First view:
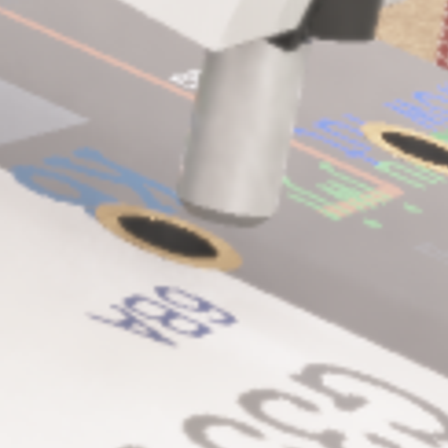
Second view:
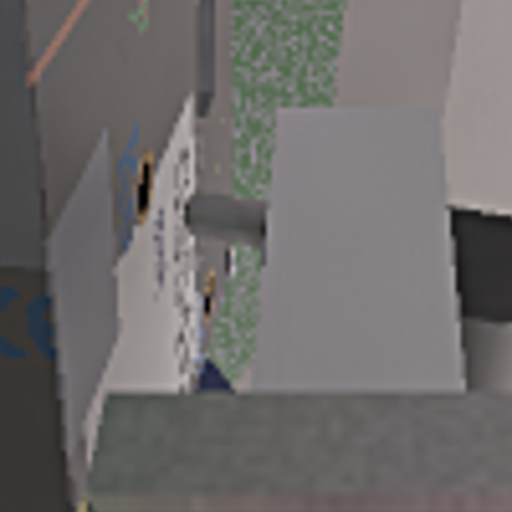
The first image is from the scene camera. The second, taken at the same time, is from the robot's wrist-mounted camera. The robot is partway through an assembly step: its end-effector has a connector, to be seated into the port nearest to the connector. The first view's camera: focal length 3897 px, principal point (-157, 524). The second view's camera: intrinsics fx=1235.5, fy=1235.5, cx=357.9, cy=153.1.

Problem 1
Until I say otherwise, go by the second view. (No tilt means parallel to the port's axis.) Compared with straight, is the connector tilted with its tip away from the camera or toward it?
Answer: It's tilted with its tip away from the camera.
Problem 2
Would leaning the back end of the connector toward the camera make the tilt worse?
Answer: Yes
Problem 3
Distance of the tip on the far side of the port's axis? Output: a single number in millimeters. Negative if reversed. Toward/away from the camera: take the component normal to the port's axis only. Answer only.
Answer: 7
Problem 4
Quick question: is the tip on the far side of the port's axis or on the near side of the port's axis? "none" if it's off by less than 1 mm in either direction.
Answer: far side
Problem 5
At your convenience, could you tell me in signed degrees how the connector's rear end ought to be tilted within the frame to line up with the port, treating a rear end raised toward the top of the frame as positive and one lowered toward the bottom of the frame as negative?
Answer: +4.2°
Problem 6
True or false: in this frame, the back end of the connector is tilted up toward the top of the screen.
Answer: False
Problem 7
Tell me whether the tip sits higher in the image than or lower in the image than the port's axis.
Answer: lower
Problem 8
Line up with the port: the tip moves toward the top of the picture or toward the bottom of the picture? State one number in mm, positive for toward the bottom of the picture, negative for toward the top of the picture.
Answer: -2
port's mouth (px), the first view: (168, 237)
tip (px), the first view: (222, 218)
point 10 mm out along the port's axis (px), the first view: (229, 71)
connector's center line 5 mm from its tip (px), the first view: (241, 127)
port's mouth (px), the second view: (144, 187)
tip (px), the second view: (189, 211)
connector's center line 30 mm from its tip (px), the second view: (441, 258)
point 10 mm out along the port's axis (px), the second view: (233, 197)
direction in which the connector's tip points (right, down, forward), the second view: [-0.96, -0.16, 0.22]
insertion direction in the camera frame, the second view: [-0.99, -0.10, 0.05]
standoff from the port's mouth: 4 mm
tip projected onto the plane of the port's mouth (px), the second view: (155, 207)
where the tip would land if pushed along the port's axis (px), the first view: (197, 284)
